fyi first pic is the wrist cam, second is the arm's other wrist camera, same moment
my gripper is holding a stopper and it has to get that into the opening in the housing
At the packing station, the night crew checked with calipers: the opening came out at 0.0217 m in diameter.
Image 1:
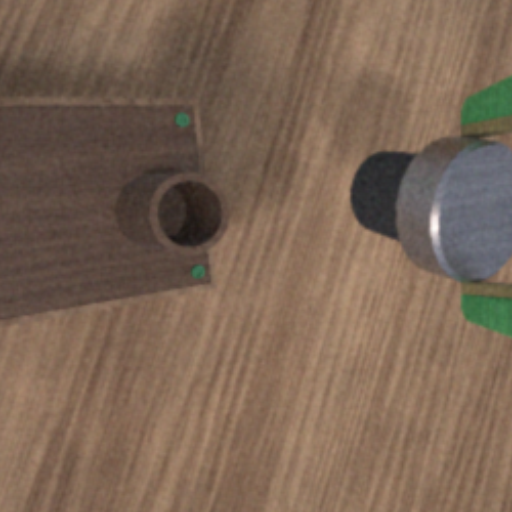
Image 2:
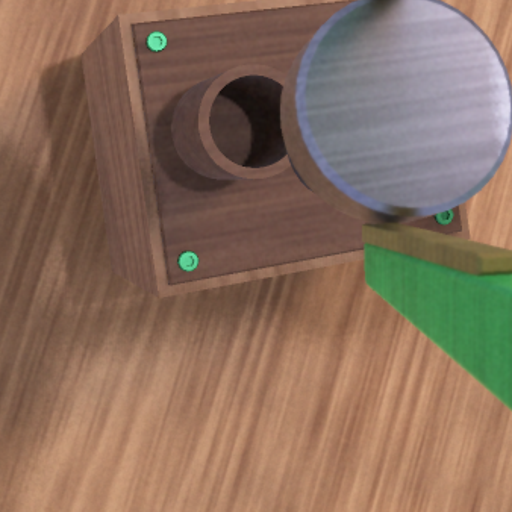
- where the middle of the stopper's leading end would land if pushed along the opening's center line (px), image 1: (217, 191)

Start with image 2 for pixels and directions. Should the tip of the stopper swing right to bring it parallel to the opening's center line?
no

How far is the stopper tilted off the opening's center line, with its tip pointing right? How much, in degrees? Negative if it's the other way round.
4.2

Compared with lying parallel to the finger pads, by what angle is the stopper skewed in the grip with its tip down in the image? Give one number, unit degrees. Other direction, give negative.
11.1
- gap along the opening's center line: 90.7 mm

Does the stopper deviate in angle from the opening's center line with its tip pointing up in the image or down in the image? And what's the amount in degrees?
down, 7.5°
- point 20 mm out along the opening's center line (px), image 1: (216, 215)

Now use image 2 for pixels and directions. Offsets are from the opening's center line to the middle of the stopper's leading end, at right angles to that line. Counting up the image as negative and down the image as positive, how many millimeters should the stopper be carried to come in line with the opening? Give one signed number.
-8.0 mm
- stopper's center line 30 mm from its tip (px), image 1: (478, 212)
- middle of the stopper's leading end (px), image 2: (346, 142)
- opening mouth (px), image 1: (190, 213)
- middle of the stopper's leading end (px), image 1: (382, 191)
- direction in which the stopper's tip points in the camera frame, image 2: [-0.25, 0.19, 0.95]
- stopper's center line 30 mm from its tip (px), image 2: (405, 103)
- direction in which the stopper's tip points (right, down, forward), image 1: [-0.68, -0.19, 0.71]
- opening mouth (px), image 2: (254, 121)
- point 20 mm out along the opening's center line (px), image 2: (278, 116)
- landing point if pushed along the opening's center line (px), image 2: (217, 155)

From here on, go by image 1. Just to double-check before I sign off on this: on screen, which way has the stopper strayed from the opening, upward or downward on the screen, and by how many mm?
Upward, 7.8 mm

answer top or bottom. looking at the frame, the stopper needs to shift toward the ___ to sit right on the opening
bottom
